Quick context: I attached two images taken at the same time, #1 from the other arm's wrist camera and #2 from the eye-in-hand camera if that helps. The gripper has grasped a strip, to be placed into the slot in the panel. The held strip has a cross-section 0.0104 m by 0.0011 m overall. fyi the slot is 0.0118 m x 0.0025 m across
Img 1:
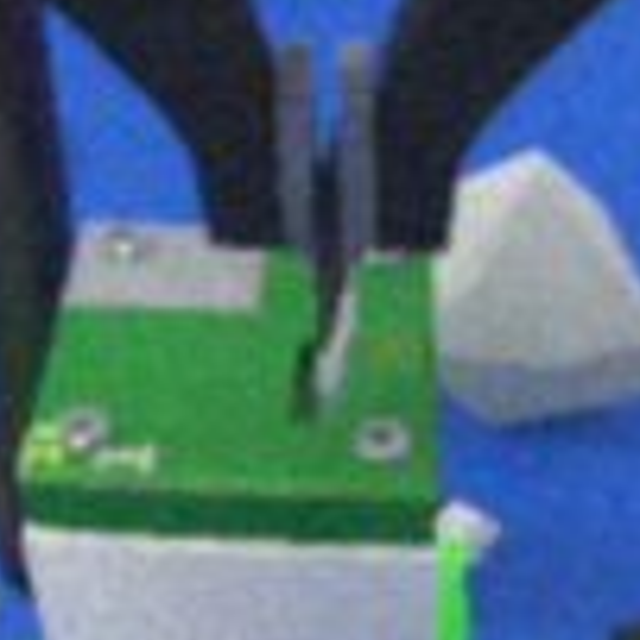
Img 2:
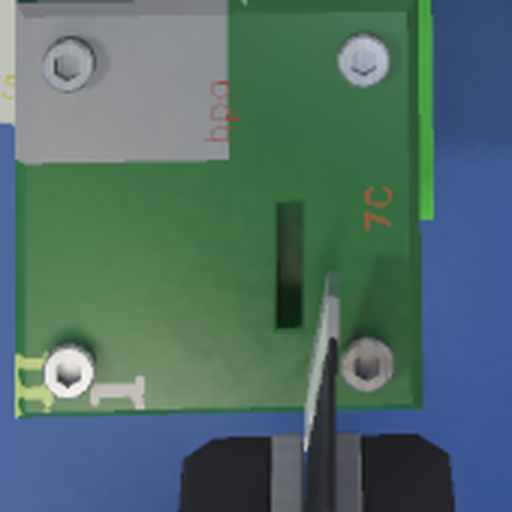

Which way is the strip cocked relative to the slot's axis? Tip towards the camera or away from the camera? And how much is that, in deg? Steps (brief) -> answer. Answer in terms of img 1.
Tip at [338, 380]
30 mm back along its center line: [328, 146]
If it were straight, that would be at [342, 121]
The difference has a component of 22.8 px towards the camera
At about 6.9 px/mm, that's 22.8 / 6.9 = 3.3 mm
Its rear end leans asin(3.3 / 30) = 6° that way, so its tip points away from the camera
Answer: Away, 6°
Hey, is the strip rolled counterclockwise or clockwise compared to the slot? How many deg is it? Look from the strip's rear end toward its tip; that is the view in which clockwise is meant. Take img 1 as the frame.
Clockwise, 11°
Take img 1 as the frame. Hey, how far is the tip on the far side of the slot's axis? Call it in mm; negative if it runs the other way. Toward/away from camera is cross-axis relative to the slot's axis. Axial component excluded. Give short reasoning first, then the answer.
Img 1: tip at [338, 380], slot at [307, 380]
Img 2: tip at [323, 325], slot at [289, 266]
Let g be the gap along the axis, d the offset away from img 1's camera, and s the offset to the right in img 1
s ≈ 3.0 mm
In img 1 it looks 0.0 mm out along the axis: 0.72 g + 0.7 d - 0.01 s = 0.0
In img 2 it looks 4.9 mm out along the axis: 0.4 g - 0.91 d - 0.06 s = 4.9
Solving: g = 3.8 mm, d = -3.9 mm
Answer: -3.9
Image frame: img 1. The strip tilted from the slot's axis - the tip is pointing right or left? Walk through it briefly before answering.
Tip at [338, 380]
30 mm back along its center line: [328, 146]
If it were straight, that would be at [342, 121]
The difference has a component of 13.1 px left
At about 12.2 px/mm, that's 13.1 / 12.2 = 1.1 mm
Its rear end leans asin(1.1 / 30) = 2° that way, so its tip points right
Answer: Right
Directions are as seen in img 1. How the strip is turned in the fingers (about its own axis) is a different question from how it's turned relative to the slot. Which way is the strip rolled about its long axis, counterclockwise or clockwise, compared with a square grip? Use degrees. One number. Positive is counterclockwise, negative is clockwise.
-11
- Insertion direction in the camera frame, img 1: [-0.05, 0.84, 0.53]
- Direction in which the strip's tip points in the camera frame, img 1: [-0.02, 0.78, 0.62]
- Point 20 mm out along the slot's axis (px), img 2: [287, 376]
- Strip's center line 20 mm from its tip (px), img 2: [319, 477]
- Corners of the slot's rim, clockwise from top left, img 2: [276, 204], [301, 203], [303, 328], [277, 329]
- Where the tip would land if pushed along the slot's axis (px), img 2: [322, 305]
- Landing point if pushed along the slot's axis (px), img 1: [338, 408]
